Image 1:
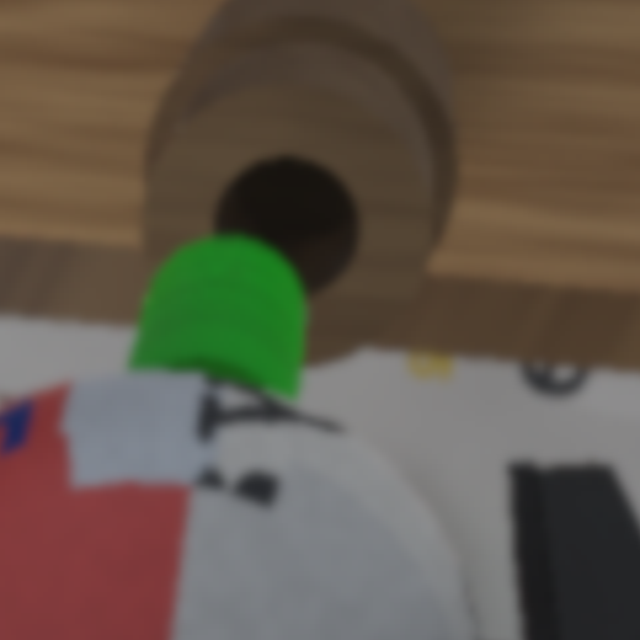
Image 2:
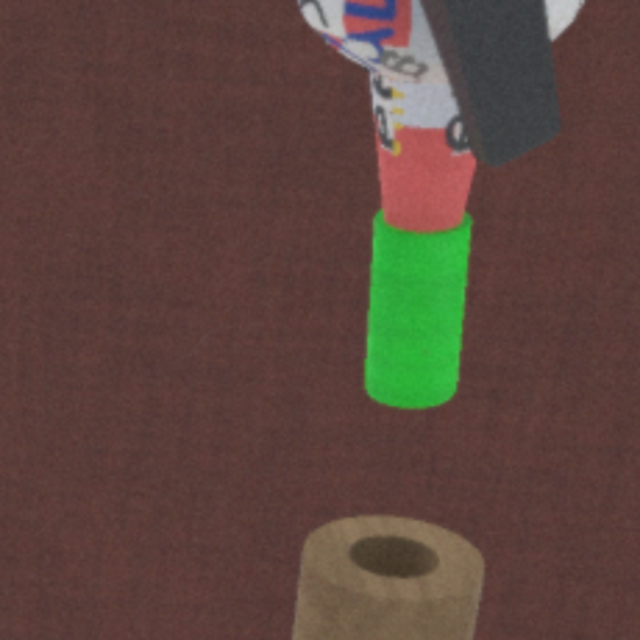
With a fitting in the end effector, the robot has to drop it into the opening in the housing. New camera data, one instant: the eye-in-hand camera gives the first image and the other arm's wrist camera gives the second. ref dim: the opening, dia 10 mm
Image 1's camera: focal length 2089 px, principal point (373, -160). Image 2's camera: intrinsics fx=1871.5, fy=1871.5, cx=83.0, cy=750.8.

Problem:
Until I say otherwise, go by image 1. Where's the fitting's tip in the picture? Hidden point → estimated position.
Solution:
(226, 310)
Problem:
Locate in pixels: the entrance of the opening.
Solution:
(286, 228)
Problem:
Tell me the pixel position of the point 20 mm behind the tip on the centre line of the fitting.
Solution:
(198, 461)
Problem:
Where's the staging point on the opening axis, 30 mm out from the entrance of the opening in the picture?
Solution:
(250, 375)
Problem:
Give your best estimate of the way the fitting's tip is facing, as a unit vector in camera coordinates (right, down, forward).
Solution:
[0.00, -0.15, 0.99]
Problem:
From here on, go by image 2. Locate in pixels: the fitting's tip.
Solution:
(410, 389)
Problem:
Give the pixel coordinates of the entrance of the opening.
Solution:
(393, 556)
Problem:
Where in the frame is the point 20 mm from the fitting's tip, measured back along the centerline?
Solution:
(424, 202)
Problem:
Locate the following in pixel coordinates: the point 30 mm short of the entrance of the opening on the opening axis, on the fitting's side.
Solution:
(432, 291)
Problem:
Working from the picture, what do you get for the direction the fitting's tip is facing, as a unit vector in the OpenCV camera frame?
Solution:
[0.03, 0.81, 0.58]
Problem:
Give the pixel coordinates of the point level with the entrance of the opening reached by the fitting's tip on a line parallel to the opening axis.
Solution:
(387, 546)
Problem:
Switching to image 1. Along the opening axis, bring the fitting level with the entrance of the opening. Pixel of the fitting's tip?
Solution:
(251, 227)
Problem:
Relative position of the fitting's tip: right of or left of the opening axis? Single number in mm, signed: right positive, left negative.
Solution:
-2.3
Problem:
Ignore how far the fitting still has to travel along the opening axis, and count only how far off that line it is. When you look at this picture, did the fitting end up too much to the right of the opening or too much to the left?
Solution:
left
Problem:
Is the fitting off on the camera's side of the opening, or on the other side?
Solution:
the other side
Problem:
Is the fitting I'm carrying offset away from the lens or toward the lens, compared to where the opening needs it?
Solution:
It's offset away from the lens.
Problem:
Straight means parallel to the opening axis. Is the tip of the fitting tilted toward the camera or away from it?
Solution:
toward
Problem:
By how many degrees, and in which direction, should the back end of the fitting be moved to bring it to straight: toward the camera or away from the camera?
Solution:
4°, toward the camera
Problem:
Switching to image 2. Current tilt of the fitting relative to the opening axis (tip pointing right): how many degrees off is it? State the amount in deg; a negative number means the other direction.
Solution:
4
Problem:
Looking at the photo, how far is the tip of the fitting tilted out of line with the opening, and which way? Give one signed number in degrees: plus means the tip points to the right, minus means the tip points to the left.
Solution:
4°
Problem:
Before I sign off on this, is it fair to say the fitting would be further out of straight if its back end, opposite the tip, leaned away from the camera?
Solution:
No
